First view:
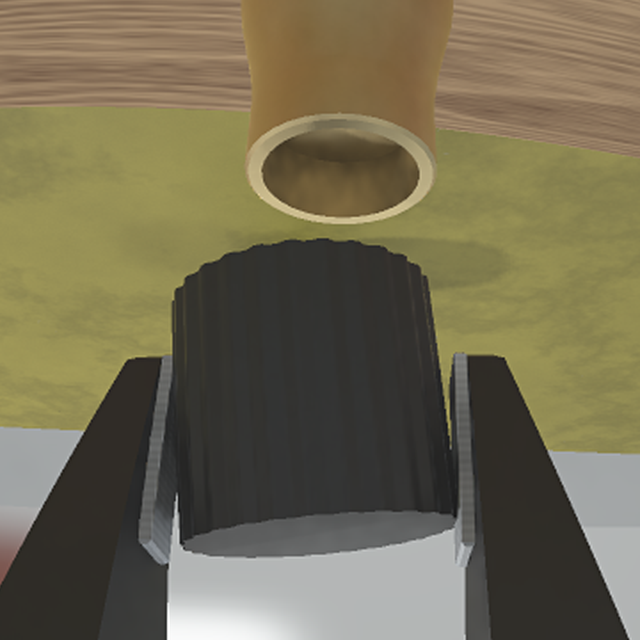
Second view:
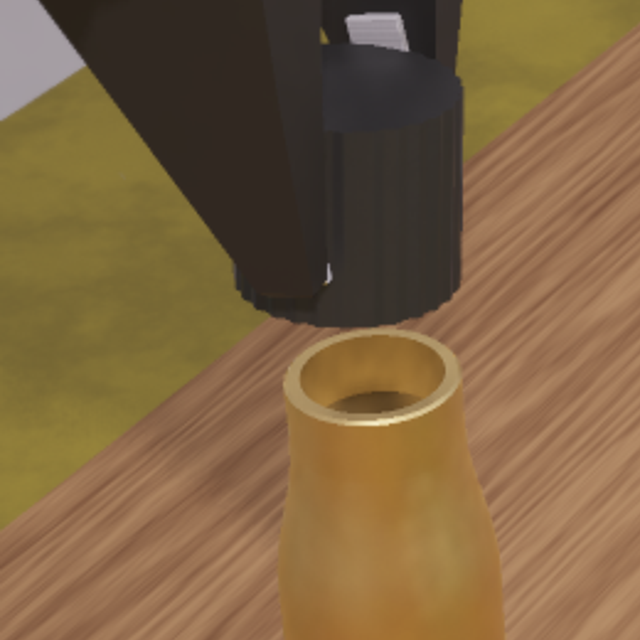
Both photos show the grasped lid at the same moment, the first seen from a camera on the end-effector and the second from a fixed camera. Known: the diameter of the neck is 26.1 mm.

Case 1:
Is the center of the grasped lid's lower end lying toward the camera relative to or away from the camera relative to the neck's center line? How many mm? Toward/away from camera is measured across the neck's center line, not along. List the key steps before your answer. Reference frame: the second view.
The second view: leading end at [348, 277], neck at [372, 373]
The first view: leading end at [300, 301], neck at [340, 176]
Let g be the gap along the axis, d the offset away from the second view's camera, and s the offset to the right in the second view
s ≈ -2.3 mm
In the second view it looks 14.0 mm out along the axis: 0.84 g + 0.54 d = 14.0
In the first view it looks -4.5 mm across the axis (right is positive): 0.85 d + 0.52 s = -4.5
Solving: g = 19.2 mm, d = -3.9 mm
Answer: toward, 3.9 mm

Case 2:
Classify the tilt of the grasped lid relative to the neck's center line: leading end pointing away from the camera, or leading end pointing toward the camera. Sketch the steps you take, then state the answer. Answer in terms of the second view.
Leading end at [348, 277]
20 mm back along its center line: [347, 149]
If it were straight, that would be at [337, 155]
The difference has a component of 5.6 px away from the camera
At about 3.45 px/mm, that's 5.6 / 3.45 = 1.6 mm
Its rear end leans asin(1.6 / 20) = 5° that way, so its leading end points toward the camera
Answer: toward

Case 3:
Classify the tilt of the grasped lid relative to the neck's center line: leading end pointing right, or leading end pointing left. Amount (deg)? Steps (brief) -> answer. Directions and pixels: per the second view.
Leading end at [348, 277]
20 mm back along its center line: [347, 149]
If it were straight, that would be at [337, 155]
The difference has a component of 10.8 px right
At about 7.24 px/mm, that's 10.8 / 7.24 = 1.5 mm
Its rear end leans asin(1.5 / 20) = 4° that way, so its leading end points left
Answer: left, 4 degrees

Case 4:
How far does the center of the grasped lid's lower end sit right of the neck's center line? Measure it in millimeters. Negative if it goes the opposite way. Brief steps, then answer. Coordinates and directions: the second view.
Leading end at [348, 277], neck at [372, 373]
Gap along the axis ≈ 19.1 mm
Pushed straight on, it lands at [358, 389]
Its miss has a component of 15.8 px left
Scale that way ≈ 6.9 px/mm
Offset = 15.8 / 6.9 = 2.3 mm
Answer: -2.3
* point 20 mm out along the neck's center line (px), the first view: [336, 308]
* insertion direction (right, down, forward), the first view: [0.00, -0.96, 0.29]
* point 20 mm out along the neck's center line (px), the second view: [362, 257]
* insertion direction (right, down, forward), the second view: [-0.01, 0.84, 0.54]
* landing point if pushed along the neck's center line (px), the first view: [307, 176]

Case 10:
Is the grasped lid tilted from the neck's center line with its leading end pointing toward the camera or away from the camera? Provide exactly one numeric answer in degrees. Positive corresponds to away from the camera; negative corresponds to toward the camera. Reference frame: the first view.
-1
